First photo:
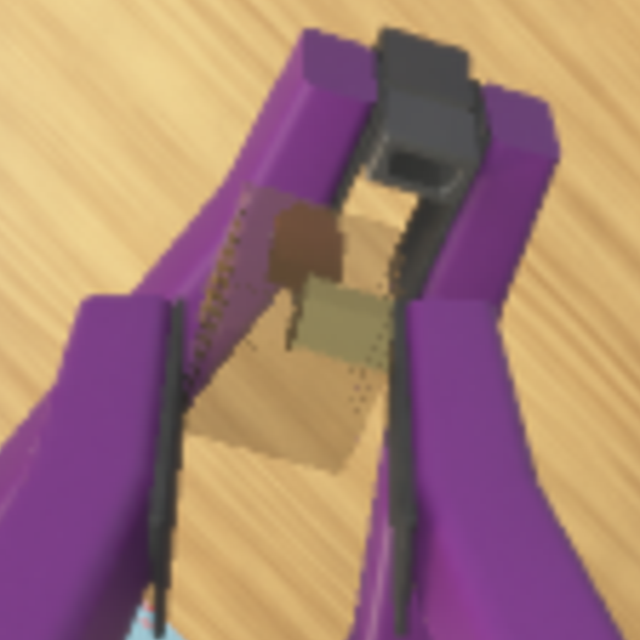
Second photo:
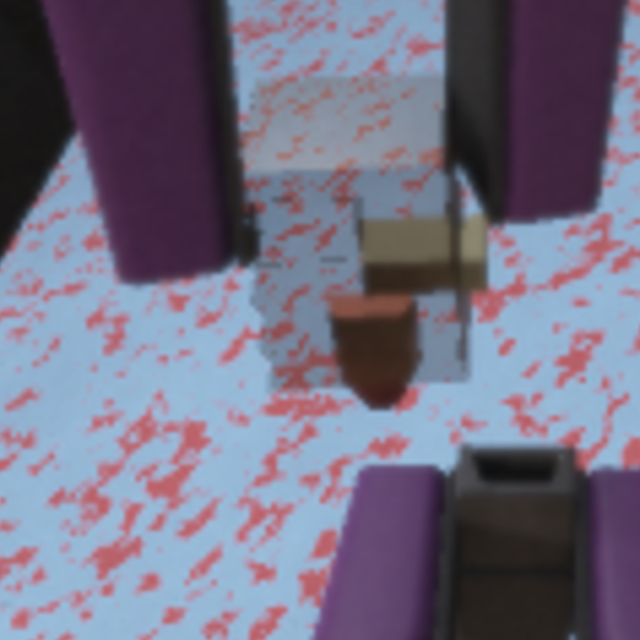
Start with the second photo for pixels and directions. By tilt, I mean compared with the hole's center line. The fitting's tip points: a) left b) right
b

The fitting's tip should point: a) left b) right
a

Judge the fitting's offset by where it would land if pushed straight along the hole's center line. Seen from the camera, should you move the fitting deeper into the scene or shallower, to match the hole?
Deeper

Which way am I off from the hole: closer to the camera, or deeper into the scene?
Closer to the camera.

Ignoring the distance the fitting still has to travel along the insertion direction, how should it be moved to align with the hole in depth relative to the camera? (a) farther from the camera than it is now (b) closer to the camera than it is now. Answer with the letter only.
a

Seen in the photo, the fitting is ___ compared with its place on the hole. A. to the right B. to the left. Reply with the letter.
B

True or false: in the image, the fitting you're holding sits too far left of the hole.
True
